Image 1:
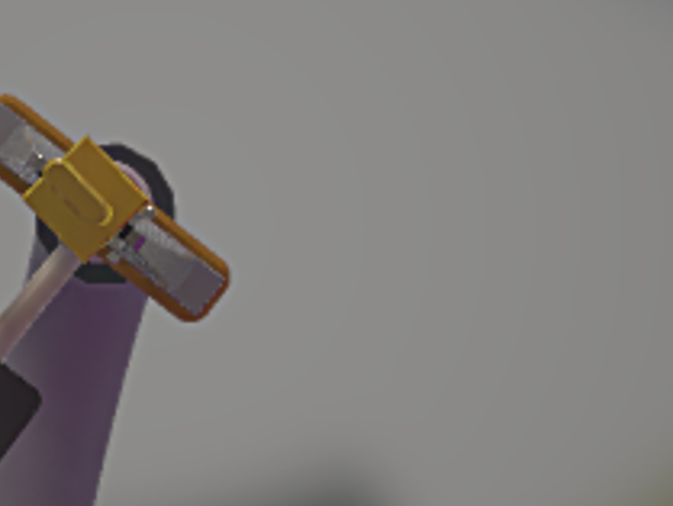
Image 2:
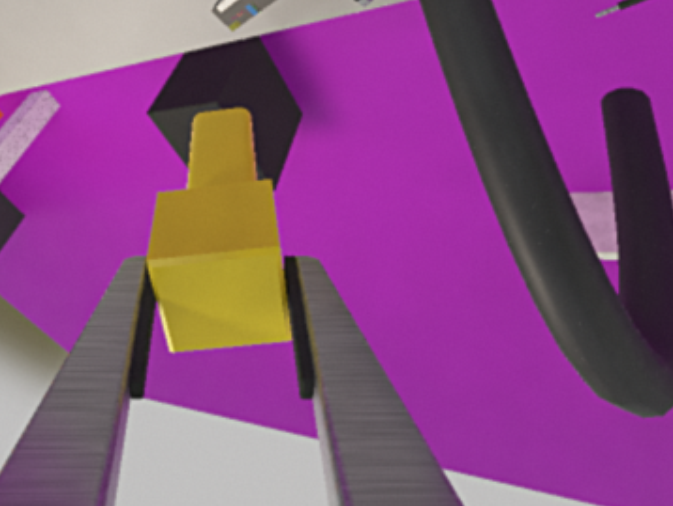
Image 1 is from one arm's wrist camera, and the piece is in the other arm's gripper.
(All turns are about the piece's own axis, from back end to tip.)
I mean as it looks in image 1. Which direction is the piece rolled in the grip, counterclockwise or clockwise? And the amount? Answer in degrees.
Clockwise, 8°
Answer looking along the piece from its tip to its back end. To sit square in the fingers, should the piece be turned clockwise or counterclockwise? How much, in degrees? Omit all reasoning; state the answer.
Counterclockwise, 8°
